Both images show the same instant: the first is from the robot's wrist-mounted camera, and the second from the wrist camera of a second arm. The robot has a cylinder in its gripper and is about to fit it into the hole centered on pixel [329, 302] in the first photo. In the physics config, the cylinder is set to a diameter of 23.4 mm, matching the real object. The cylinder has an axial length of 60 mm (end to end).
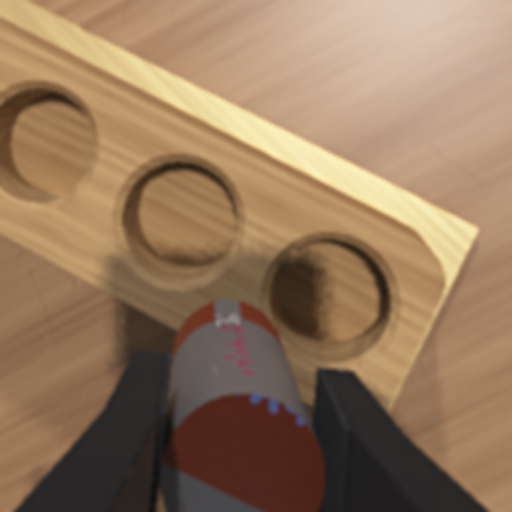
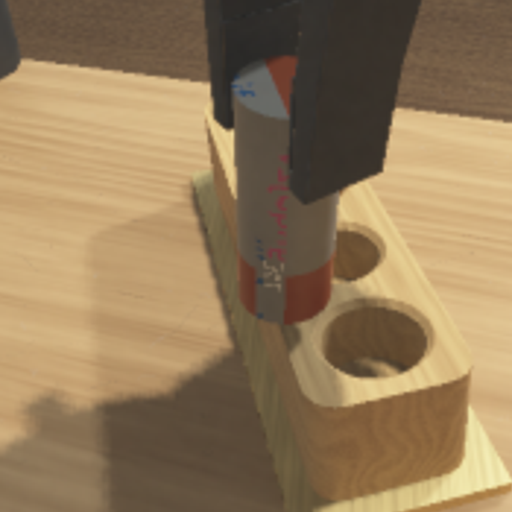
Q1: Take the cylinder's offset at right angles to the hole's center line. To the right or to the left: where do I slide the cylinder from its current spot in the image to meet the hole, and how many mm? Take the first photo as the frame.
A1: To the right, 21.4 mm

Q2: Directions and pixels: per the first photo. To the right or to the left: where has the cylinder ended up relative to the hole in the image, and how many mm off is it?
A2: To the left, 21.4 mm

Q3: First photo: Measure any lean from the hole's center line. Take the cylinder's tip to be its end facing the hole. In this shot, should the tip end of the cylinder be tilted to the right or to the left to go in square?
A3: It should be tilted to the right.

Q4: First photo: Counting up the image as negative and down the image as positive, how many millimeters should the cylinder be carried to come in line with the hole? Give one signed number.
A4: -10.0 mm
